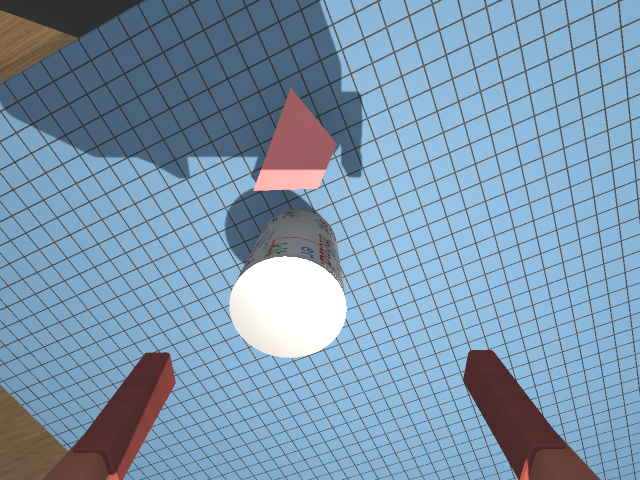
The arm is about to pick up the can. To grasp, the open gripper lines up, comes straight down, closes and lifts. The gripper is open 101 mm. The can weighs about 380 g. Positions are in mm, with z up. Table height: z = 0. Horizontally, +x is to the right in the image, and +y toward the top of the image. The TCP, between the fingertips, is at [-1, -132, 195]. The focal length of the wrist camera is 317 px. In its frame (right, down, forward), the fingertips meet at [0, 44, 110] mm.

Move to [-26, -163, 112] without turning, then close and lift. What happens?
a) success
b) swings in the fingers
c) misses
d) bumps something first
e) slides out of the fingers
c
